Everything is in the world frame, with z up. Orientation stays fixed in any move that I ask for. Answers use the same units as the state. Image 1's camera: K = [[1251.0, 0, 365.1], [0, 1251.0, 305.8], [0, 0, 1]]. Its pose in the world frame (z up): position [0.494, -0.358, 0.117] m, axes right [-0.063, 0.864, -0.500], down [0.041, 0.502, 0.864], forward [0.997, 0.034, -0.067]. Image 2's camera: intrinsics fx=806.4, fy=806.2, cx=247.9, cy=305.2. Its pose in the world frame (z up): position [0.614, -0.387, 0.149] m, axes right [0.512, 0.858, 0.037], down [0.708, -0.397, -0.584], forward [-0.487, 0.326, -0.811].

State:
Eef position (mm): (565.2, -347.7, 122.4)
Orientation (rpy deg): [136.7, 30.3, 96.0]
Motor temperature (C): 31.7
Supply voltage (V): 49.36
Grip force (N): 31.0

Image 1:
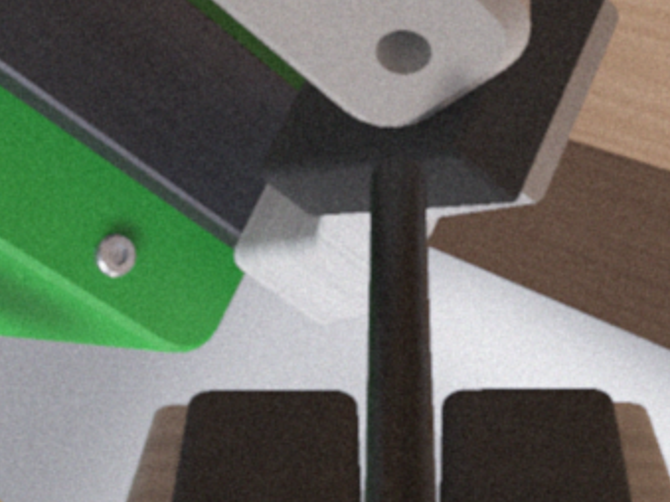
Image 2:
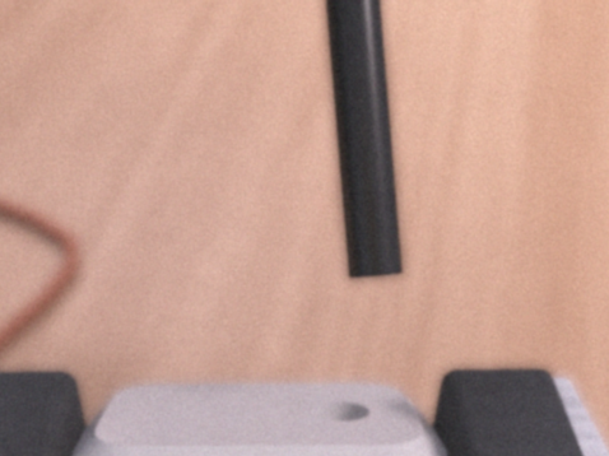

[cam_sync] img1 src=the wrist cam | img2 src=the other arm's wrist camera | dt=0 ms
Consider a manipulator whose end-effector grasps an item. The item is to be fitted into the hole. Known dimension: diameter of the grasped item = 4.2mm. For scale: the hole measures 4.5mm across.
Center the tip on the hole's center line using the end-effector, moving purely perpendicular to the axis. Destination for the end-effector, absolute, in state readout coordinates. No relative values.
(562.9, -348.8, 121.1)
